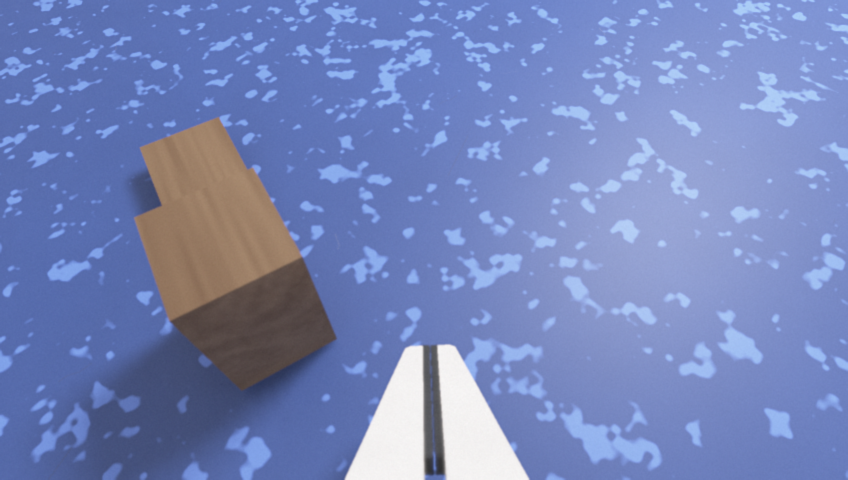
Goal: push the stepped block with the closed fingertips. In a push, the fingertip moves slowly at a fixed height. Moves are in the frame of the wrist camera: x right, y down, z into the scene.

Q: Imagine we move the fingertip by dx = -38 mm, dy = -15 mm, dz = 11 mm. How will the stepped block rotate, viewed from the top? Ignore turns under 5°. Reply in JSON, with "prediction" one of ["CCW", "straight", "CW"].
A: {"prediction": "straight"}
